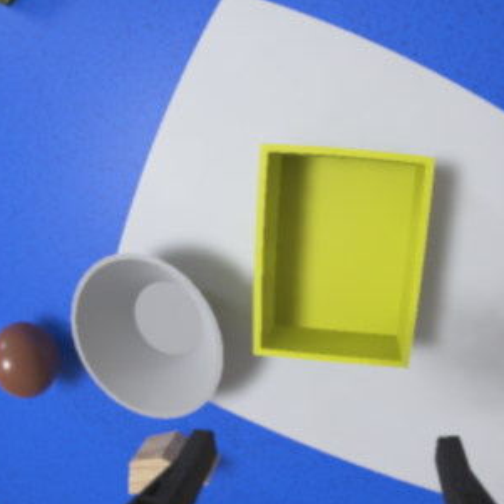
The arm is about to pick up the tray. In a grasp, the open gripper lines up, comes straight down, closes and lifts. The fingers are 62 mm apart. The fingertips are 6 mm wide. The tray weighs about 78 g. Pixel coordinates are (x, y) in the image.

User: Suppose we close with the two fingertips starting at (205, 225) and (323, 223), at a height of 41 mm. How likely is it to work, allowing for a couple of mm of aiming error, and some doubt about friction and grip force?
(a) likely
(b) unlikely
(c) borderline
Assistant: c
